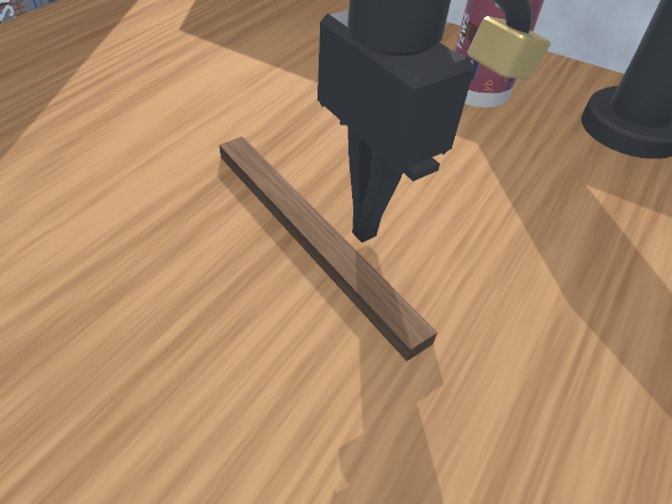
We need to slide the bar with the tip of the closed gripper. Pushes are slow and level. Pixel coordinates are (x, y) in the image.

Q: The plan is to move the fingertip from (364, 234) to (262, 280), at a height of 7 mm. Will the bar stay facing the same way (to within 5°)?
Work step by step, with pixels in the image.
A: In the image, it goes mostly left.
The center of mass is at (310, 230).
The push's line passes below the center of mass.
Pushing left, below the center of mass, turns it clockwise.
Answer: No.
